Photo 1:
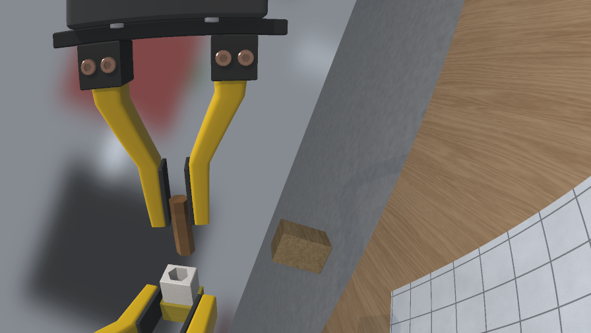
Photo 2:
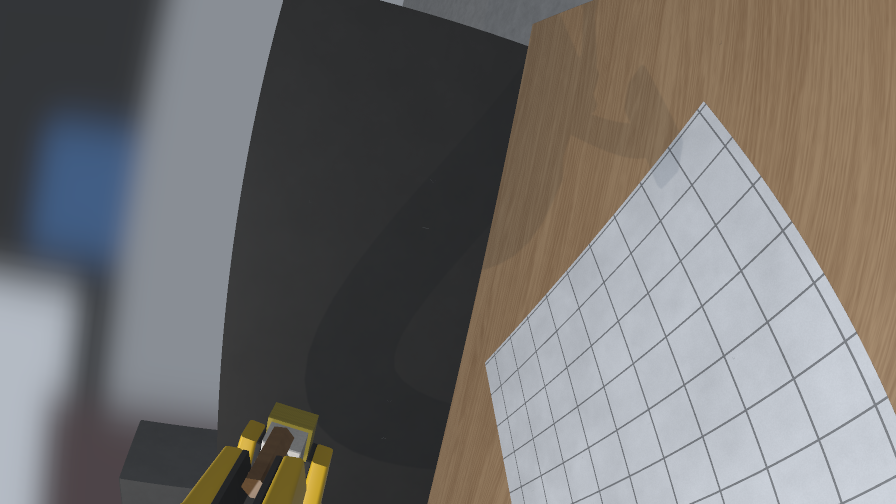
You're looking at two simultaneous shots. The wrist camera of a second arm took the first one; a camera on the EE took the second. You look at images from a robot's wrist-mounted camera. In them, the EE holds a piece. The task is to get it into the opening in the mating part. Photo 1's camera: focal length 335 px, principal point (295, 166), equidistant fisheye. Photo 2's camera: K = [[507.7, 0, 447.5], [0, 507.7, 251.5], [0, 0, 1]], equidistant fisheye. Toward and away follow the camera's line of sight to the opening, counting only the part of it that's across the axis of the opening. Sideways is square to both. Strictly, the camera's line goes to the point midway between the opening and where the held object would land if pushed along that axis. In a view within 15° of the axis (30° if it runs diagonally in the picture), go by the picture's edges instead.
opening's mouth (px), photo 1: (178, 274)
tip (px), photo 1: (186, 250)
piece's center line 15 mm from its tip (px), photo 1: (182, 224)
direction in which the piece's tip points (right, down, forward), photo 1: [-0.04, 0.93, 0.37]
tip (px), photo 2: (281, 436)
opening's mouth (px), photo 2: (278, 460)
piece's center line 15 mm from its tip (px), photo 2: (268, 462)
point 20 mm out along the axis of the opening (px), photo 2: (263, 497)
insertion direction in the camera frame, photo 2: [-0.03, -0.25, 0.97]
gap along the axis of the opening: 3.1 mm
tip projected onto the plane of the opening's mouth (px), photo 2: (284, 431)
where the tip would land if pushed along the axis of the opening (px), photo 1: (186, 256)
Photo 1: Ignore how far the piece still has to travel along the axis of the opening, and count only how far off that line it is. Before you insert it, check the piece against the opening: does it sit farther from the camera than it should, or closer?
Farther
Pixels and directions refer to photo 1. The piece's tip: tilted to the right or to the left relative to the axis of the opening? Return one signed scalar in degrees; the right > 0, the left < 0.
2
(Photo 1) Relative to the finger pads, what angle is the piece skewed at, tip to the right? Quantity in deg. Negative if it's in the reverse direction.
0
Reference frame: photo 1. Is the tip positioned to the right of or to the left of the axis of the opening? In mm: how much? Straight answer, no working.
4.8 mm right
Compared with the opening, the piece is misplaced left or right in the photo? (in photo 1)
Right
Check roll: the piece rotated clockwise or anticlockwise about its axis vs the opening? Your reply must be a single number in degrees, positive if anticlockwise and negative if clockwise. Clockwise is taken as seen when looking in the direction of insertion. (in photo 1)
15
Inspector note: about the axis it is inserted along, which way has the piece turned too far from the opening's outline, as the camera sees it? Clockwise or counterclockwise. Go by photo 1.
counterclockwise
